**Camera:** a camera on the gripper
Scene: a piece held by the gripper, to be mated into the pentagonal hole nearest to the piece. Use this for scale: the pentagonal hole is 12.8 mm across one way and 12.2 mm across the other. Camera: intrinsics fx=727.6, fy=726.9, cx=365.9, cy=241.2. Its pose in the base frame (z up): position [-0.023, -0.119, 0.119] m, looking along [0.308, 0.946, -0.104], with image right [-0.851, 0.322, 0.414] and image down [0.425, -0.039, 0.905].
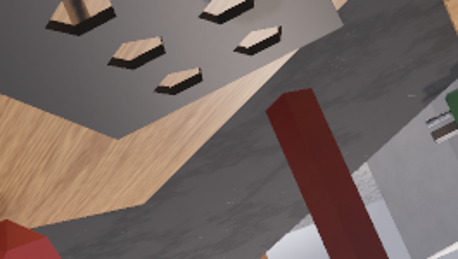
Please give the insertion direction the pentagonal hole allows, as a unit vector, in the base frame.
[0.00, 0.00, -1.00]

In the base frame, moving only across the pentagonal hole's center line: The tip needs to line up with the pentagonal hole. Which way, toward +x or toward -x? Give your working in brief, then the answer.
Move to the right ≈ -0.7 mm, along [-0.95, 0.33, 0.00]
Move further from the camera ≈ -5.0 mm, along [0.33, 0.95, 0.00]
x: -0.7 × -0.95 + -5.0 × 0.33 = -1.0 mm
Final answer: -x

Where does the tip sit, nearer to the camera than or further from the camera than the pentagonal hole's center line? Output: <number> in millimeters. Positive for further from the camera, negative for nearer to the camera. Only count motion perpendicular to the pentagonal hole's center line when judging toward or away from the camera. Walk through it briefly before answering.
Tip at (290, 102), pentagonal hole at (259, 41)
Gap along the axis ≈ 14.6 mm
Pushed straight in, it lands at (265, 48)
Its miss has a component of 8.7 px further from the camera
Scale that way ≈ 1.73 px/mm
Offset = 8.7 / 1.73 = 5.0 mm
Final answer: +5.0

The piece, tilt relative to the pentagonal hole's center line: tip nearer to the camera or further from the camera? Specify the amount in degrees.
5 degrees further

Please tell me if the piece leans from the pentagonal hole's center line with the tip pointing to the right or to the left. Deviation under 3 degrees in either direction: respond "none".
none

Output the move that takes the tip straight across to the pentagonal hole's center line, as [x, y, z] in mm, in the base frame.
[-1.0, -5.0, 0.0]
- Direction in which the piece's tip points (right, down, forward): [-0.40, -0.90, 0.19]
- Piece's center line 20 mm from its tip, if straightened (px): (324, 177)
